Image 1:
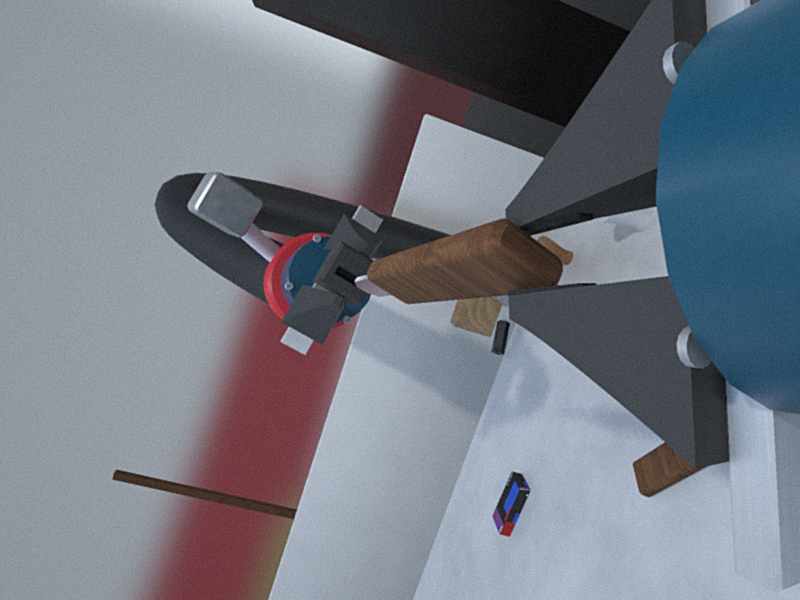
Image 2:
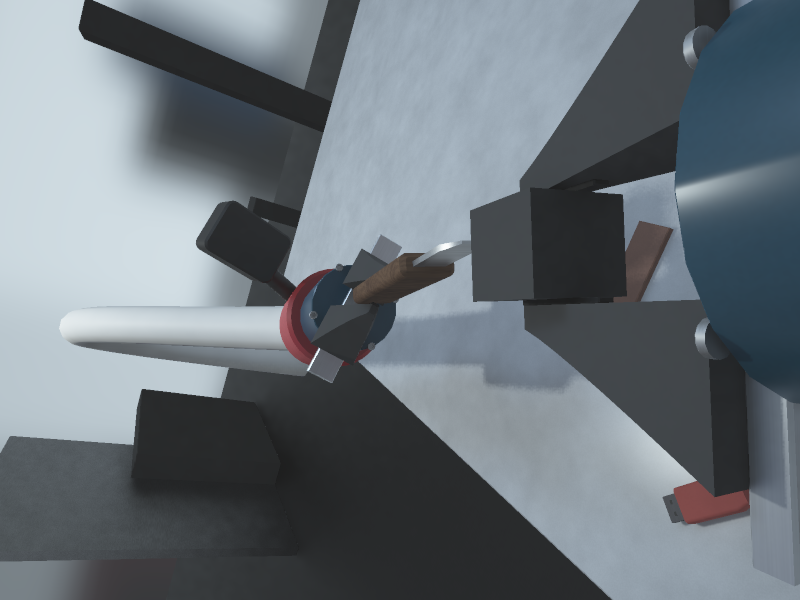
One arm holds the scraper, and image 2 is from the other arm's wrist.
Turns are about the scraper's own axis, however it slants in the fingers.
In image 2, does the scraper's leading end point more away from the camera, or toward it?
Toward
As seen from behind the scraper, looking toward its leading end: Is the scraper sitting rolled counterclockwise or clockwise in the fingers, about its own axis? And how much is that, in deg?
Clockwise, 31°
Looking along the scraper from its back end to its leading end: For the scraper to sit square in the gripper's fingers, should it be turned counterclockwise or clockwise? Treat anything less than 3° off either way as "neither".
Counterclockwise
